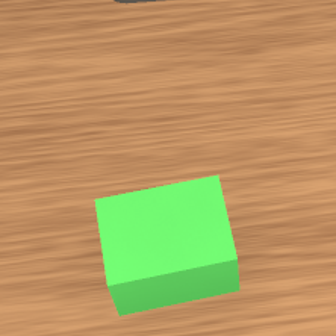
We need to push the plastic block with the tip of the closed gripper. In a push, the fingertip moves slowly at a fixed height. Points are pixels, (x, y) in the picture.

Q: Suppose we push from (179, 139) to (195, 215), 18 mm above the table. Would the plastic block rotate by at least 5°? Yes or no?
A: Yes
